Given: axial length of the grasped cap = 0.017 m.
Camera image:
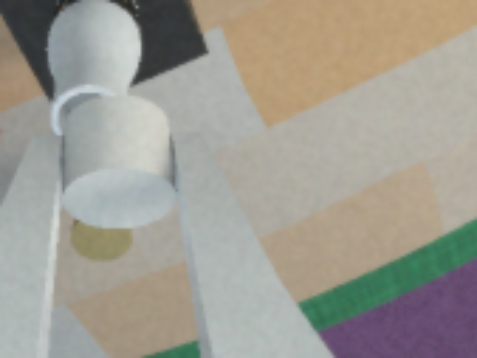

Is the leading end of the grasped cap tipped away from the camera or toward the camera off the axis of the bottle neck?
toward
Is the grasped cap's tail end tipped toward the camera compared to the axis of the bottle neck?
no
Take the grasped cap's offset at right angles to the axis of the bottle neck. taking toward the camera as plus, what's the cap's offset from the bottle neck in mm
+4.8 mm
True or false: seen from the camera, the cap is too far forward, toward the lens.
True
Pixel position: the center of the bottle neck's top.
(89, 120)
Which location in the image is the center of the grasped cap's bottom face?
(116, 127)
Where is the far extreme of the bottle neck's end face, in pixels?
(89, 153)
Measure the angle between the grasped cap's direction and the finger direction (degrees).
19 deg
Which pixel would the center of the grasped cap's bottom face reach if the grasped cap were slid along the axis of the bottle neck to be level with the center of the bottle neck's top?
(115, 101)
